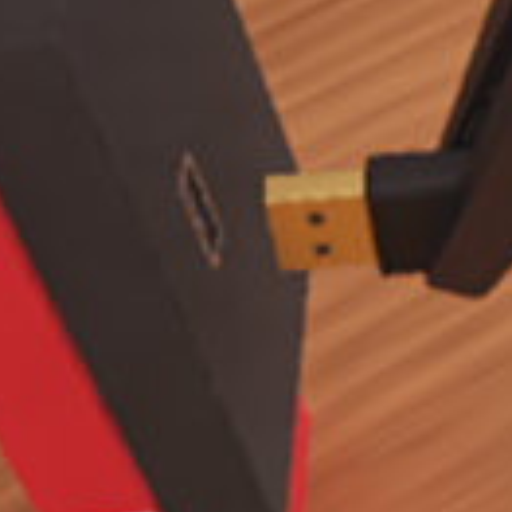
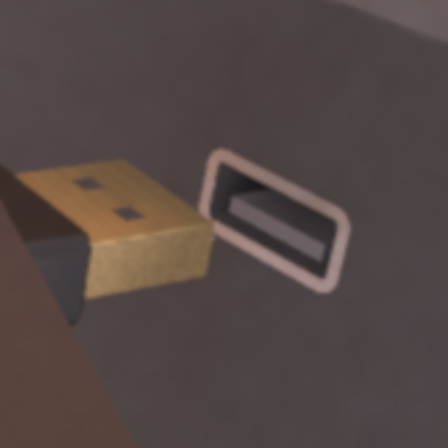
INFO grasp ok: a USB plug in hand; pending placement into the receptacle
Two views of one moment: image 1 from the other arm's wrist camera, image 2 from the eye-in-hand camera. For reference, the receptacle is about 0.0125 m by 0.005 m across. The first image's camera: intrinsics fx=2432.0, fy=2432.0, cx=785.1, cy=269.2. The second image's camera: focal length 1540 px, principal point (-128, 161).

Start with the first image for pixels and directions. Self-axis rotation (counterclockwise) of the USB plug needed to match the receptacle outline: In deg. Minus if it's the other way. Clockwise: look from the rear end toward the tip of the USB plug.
1

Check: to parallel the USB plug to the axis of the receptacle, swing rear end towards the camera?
Yes

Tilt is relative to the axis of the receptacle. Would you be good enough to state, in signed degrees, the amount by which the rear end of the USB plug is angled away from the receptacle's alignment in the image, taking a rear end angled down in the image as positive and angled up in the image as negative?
+3°

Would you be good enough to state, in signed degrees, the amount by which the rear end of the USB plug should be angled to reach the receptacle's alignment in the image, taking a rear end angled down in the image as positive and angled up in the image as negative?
-3°

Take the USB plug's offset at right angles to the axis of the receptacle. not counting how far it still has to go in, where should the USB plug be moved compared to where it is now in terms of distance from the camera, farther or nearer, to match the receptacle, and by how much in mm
nearer, 3.2 mm

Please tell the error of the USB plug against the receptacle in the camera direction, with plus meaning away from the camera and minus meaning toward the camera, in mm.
+3.2 mm

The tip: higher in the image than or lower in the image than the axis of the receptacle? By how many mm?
2.7 mm lower

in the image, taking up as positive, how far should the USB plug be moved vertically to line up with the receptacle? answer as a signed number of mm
+2.7 mm
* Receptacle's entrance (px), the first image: (201, 210)
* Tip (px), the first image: (272, 224)
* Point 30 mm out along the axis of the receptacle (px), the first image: (449, 178)
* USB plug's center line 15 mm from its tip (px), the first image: (397, 214)
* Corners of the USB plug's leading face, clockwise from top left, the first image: (264, 175), (280, 246), (279, 272), (263, 202)
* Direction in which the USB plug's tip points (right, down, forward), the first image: [-0.99, 0.08, -0.06]
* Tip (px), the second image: (163, 215)
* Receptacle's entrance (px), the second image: (270, 218)
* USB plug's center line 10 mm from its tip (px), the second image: (55, 233)
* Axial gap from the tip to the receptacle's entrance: 7.4 mm
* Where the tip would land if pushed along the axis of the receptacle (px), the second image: (230, 202)
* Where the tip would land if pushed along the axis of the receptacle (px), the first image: (211, 232)

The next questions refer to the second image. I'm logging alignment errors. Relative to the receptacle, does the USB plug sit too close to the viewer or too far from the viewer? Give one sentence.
It sits too far from the viewer.
